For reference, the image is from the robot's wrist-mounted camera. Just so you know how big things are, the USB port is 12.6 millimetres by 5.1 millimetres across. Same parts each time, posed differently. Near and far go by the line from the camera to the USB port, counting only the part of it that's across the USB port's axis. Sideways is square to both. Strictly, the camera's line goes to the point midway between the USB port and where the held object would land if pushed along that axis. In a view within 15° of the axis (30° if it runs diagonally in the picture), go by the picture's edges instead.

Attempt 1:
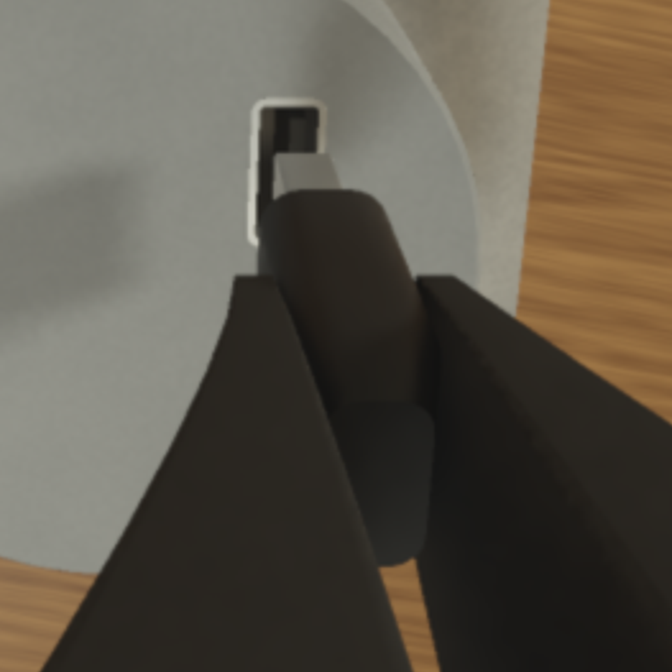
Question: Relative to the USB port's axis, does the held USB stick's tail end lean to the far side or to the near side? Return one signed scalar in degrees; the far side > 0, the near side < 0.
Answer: 0
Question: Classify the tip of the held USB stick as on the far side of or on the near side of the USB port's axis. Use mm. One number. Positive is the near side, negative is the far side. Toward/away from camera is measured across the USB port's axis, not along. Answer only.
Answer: 0
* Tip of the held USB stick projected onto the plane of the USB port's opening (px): (286, 173)

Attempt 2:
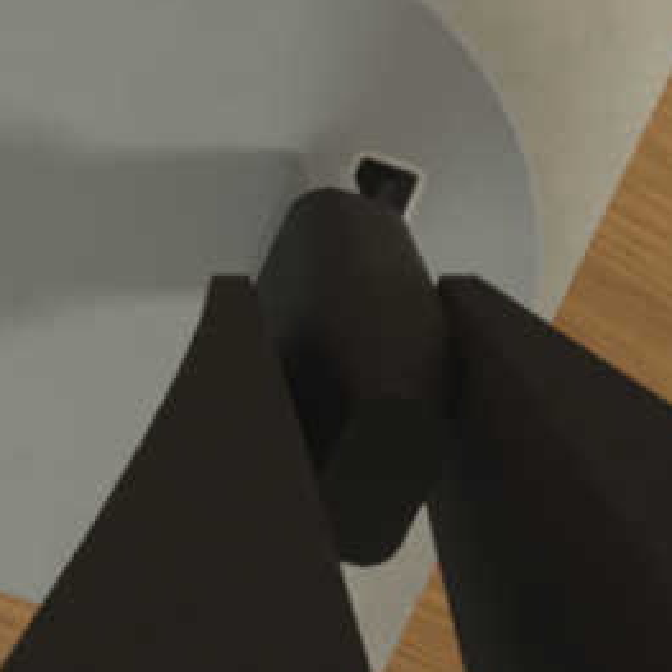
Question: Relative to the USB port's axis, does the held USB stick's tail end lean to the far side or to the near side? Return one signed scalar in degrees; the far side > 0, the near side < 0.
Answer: 2
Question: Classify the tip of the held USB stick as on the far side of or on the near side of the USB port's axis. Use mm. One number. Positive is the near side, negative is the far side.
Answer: 3
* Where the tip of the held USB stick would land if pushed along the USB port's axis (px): (296, 221)

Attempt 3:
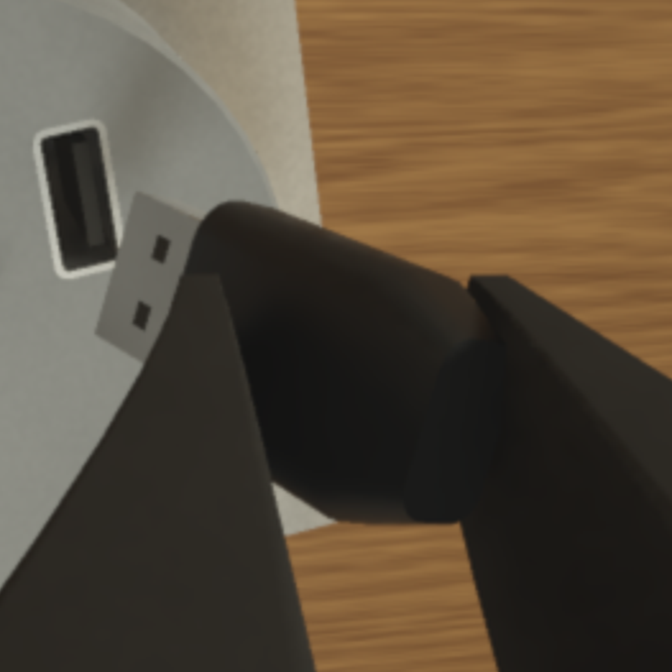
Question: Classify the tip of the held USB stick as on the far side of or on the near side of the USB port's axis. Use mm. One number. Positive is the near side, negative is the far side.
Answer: -3
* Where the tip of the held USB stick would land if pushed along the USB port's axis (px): (106, 219)

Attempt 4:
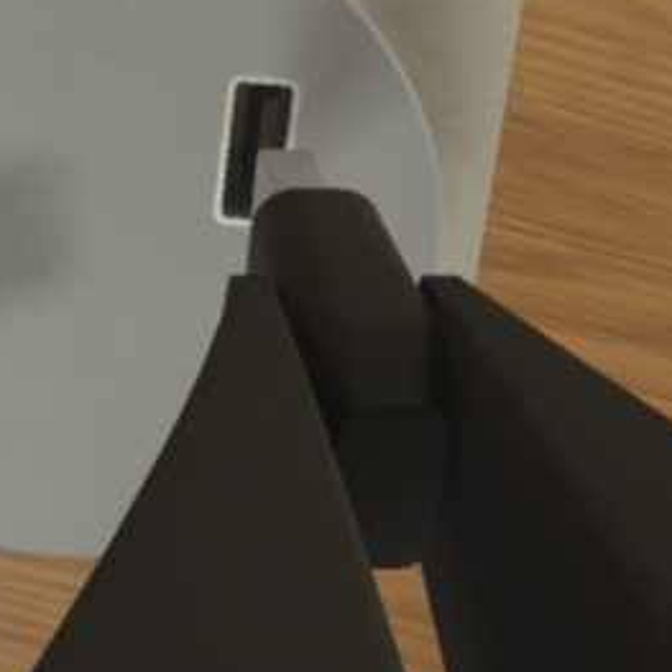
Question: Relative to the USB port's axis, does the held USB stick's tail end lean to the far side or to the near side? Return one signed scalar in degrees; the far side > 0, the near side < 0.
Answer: 6
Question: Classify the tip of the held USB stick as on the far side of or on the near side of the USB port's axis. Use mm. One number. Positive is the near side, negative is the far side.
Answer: -1
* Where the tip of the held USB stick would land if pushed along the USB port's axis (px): (262, 167)

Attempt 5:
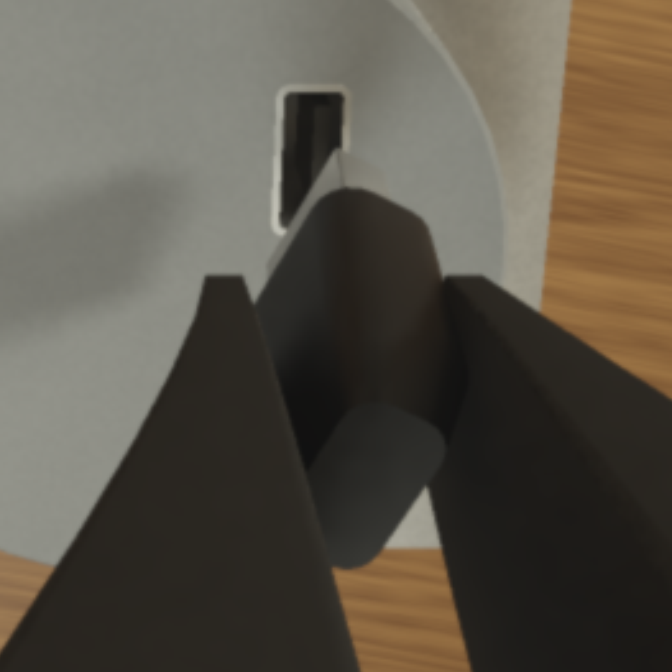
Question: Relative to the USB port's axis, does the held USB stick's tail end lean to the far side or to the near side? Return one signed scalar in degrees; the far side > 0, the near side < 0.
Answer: 1
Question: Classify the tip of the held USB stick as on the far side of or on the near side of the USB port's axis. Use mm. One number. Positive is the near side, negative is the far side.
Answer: -1
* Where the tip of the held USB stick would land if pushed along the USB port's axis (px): (310, 177)

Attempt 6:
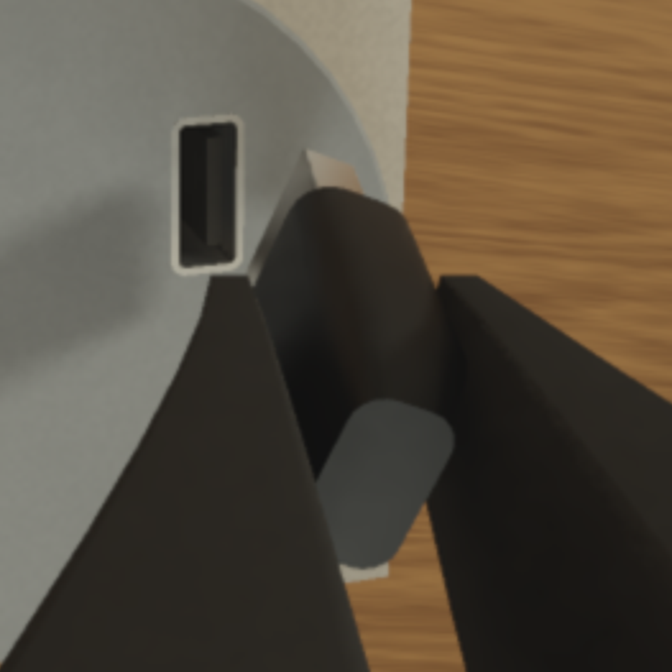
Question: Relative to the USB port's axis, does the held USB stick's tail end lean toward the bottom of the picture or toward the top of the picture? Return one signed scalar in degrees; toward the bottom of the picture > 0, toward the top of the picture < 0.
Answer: 6
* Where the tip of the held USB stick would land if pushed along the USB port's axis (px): (267, 193)

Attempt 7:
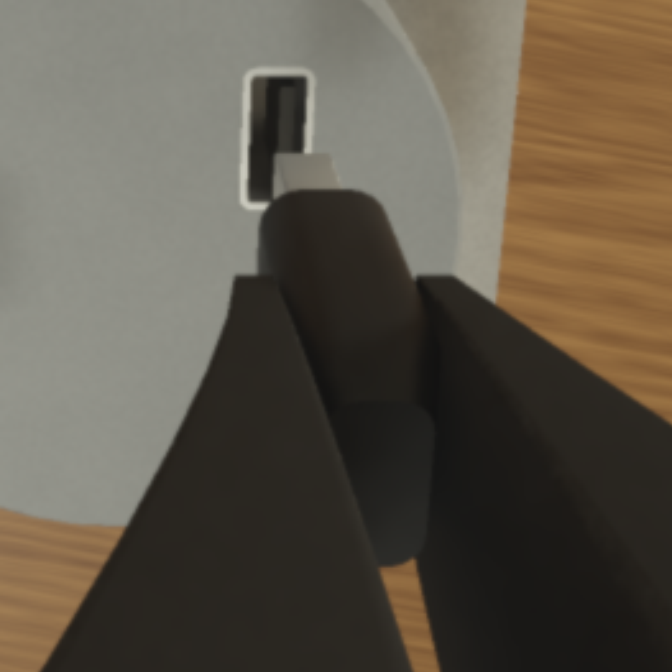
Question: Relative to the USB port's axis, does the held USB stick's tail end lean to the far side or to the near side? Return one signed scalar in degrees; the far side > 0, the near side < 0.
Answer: 0
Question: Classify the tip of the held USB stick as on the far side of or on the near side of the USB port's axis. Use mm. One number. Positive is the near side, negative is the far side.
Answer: 0
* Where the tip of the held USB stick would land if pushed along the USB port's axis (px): (276, 139)

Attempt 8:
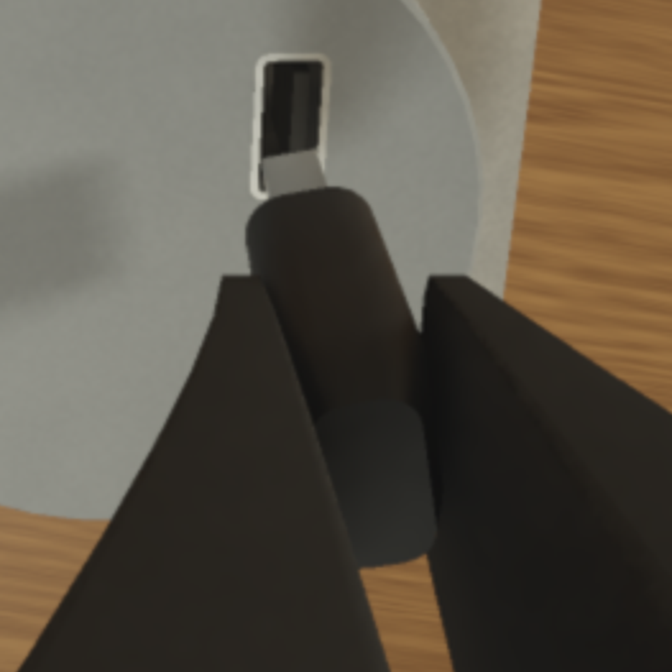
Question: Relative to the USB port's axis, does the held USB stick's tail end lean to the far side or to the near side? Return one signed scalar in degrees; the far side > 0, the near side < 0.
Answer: -4
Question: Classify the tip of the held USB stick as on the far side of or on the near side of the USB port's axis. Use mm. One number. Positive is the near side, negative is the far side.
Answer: -3
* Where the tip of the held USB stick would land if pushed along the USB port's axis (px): (280, 162)
